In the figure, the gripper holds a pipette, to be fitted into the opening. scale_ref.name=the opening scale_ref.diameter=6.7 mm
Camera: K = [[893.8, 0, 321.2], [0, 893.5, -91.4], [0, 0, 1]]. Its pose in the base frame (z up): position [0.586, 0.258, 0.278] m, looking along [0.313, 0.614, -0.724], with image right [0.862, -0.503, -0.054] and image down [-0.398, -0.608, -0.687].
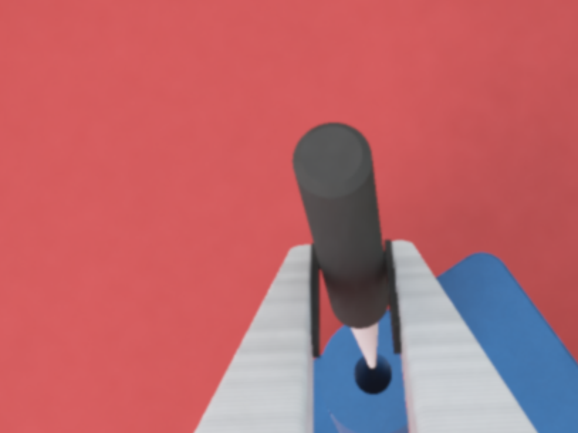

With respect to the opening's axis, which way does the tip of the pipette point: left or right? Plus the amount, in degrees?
1° left
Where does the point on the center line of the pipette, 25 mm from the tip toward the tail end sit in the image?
(363, 317)
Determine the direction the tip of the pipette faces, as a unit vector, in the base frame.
[0.06, 0.02, -1.00]
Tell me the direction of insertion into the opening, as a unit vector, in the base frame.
[0.08, 0.00, -1.00]
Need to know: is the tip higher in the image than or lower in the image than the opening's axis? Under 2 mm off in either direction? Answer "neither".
neither
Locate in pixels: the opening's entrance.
(373, 373)
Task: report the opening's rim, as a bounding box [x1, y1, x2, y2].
[354, 353, 392, 394]
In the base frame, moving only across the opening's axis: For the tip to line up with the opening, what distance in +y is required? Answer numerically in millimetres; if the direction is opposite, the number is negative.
+0.8
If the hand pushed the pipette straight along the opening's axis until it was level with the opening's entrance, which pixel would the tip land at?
(376, 377)
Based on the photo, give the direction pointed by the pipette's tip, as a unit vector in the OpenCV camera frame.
[0.10, 0.65, 0.75]
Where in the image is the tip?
(372, 364)
